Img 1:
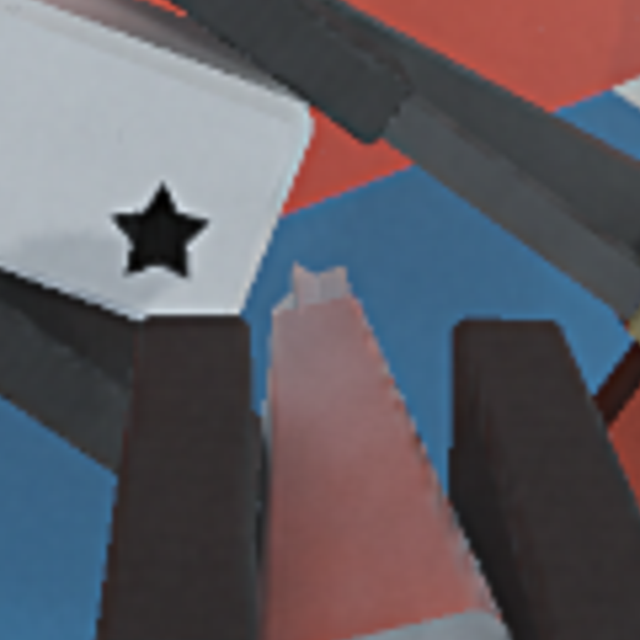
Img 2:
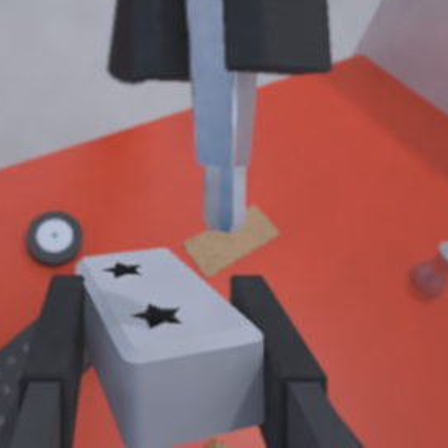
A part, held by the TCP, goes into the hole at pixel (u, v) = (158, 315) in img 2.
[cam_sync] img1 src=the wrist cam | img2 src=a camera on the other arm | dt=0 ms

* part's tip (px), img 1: (313, 293)
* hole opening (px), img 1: (159, 235)
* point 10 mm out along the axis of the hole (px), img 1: (158, 282)
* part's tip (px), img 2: (222, 229)
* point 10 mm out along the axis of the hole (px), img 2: (157, 262)
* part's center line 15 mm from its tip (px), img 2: (223, 143)
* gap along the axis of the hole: 18.8 mm
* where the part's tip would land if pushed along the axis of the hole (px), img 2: (225, 340)
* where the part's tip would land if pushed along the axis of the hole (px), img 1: (297, 204)

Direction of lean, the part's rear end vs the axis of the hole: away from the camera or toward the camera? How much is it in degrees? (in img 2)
4° away

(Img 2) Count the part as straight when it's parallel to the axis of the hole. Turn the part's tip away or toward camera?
away

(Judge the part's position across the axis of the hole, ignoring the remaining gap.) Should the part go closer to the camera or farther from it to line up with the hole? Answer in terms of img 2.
Farther

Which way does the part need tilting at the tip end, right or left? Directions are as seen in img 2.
Right

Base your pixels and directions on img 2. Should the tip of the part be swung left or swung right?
It should be swung right.
